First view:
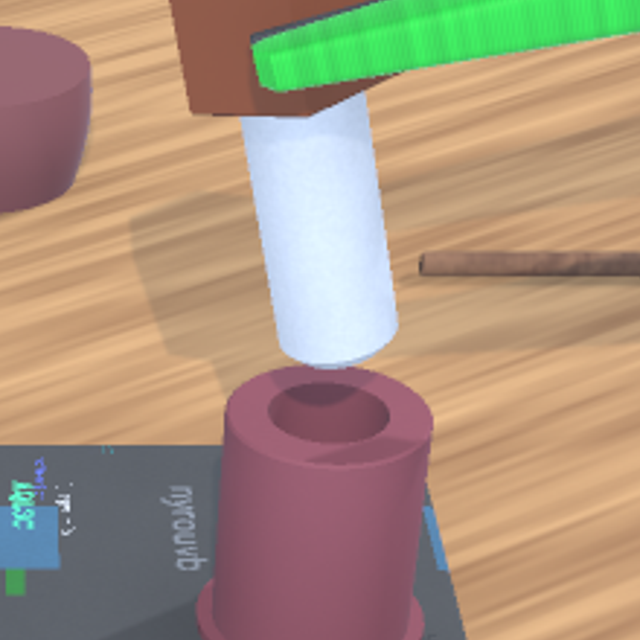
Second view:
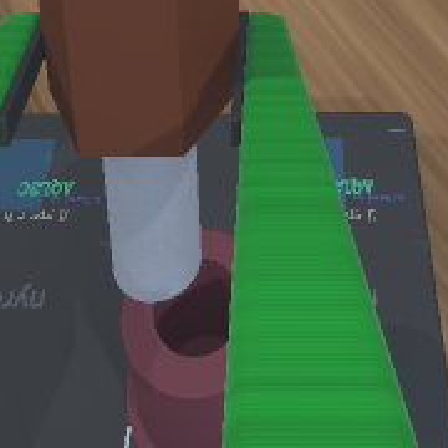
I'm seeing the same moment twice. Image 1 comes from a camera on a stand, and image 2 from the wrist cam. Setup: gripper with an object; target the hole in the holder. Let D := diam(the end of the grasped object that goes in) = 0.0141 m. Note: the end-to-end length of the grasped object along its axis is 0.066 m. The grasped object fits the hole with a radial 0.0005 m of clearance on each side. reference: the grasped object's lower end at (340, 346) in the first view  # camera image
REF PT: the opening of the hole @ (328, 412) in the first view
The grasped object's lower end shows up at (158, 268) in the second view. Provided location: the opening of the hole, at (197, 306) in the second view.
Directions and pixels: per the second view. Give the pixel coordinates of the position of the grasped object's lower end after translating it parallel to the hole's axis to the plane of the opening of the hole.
(163, 305)
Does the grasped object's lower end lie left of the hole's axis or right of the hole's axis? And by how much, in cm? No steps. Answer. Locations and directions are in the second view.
Left, 0.55 cm
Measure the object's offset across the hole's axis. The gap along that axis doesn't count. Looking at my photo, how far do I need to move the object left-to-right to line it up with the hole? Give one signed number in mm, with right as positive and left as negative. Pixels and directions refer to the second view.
+5.5 mm
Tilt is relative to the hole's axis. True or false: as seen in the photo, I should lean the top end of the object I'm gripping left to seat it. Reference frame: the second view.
True
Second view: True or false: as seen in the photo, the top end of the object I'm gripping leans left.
False
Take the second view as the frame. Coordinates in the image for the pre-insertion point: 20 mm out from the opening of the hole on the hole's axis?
(190, 245)
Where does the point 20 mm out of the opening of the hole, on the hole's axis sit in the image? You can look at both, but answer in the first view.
(342, 268)
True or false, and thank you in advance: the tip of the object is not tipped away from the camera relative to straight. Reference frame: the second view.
True
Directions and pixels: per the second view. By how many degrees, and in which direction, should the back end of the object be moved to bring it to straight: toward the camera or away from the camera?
12.2°, toward the camera
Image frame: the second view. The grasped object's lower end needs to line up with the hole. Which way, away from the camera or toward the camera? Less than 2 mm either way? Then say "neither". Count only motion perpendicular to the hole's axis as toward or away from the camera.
neither
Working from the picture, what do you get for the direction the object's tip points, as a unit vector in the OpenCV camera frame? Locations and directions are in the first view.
[0.25, 0.79, 0.56]
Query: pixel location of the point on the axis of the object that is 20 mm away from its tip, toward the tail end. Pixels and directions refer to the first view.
(317, 198)
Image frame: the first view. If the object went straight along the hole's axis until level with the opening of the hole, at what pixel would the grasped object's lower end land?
(331, 436)
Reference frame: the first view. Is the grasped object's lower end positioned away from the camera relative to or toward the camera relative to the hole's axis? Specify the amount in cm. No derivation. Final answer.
Toward, 0.57 cm
